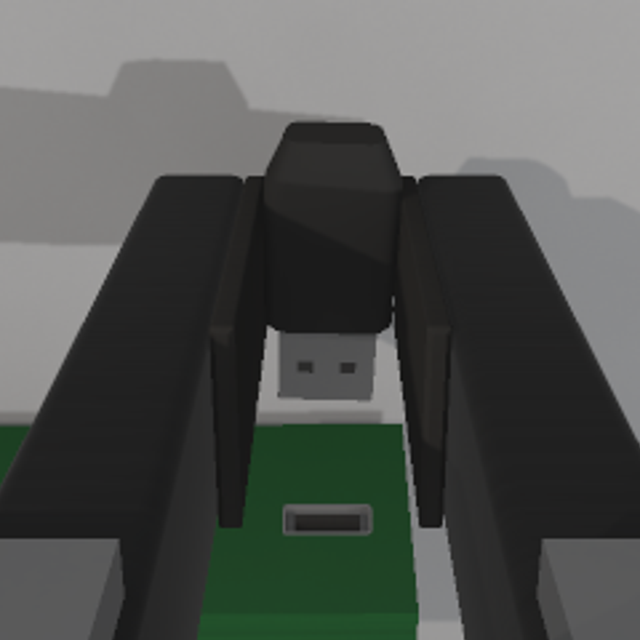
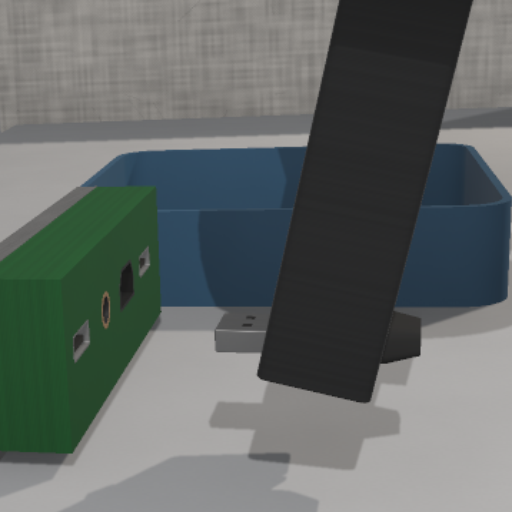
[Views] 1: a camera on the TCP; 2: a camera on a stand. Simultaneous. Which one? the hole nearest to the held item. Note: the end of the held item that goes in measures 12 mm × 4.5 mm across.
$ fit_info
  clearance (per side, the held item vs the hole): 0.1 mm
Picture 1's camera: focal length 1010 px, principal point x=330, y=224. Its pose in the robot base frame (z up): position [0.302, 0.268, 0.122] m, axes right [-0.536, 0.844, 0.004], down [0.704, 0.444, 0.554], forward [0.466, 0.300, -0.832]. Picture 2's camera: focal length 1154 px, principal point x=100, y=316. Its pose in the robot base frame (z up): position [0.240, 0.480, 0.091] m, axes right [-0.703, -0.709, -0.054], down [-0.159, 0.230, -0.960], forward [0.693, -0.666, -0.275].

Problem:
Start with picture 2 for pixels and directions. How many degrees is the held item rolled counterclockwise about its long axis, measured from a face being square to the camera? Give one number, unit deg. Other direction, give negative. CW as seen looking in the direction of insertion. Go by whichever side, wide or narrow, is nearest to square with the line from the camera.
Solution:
17
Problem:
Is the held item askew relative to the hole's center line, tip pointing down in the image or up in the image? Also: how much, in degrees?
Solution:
Up, 1°
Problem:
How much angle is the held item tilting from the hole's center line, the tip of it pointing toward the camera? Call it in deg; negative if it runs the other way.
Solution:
-2
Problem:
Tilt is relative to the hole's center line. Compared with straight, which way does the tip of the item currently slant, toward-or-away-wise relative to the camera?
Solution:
Away from the camera
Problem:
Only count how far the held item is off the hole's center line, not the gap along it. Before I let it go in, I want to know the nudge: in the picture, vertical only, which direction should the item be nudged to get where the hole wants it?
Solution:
Down
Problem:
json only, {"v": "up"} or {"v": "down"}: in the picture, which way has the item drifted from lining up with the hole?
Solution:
{"v": "up"}
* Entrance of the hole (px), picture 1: x=327, y=519
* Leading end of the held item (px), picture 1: x=325, y=389
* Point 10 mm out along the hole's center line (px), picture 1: x=327, y=471
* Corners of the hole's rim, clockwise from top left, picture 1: x=285, y=506, x=368, y=506, x=369, y=532, x=284, y=532
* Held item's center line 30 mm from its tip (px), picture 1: x=333, y=191
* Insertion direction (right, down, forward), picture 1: [0.00, 0.83, 0.55]
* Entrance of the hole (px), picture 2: x=81, y=340
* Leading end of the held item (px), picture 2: x=219, y=332
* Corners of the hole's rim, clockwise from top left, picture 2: x=87, y=320, x=89, y=342, x=74, y=361, x=73, y=338
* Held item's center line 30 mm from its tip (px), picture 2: x=379, y=335
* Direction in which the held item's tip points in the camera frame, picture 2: [-0.97, -0.02, 0.26]
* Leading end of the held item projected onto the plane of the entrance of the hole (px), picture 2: x=81, y=330
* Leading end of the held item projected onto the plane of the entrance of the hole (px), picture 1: x=325, y=531
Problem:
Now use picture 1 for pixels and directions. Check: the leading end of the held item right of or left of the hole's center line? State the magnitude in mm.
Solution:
0 mm
